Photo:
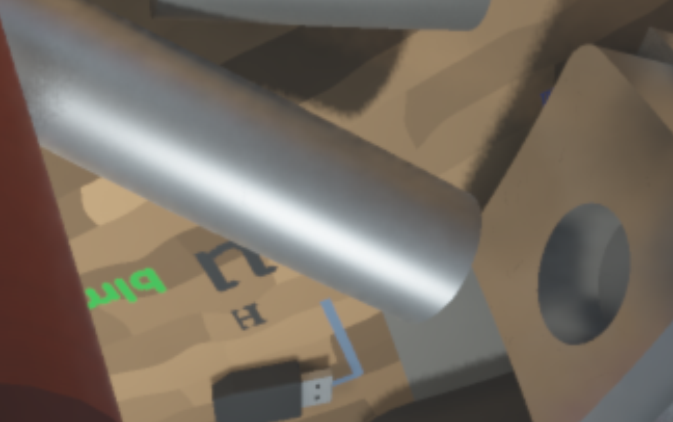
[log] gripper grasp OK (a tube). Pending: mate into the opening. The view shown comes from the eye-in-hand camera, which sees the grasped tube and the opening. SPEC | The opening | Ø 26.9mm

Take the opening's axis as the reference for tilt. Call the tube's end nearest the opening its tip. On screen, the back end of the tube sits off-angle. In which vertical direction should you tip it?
Down

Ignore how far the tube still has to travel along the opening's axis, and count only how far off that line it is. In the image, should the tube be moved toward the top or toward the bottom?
Bottom

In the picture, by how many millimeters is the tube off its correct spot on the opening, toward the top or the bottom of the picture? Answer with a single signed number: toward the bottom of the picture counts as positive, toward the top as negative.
-1.4 mm

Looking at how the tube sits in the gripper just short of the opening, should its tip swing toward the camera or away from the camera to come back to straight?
Its tip should swing 3° away from the camera.

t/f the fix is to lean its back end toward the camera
true

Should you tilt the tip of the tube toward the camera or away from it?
away
